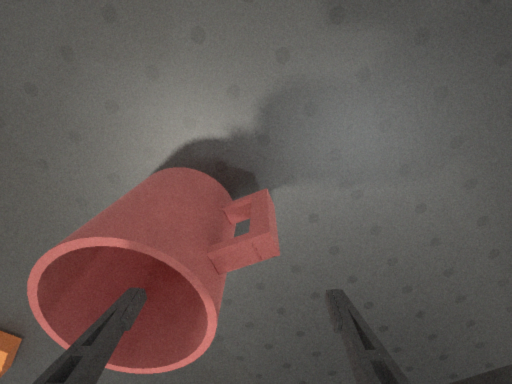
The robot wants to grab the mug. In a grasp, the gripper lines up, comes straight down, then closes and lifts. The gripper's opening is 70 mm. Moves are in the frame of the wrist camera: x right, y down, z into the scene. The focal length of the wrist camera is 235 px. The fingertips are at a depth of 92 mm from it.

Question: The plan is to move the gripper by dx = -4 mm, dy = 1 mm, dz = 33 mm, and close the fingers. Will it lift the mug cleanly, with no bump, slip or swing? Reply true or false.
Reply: true
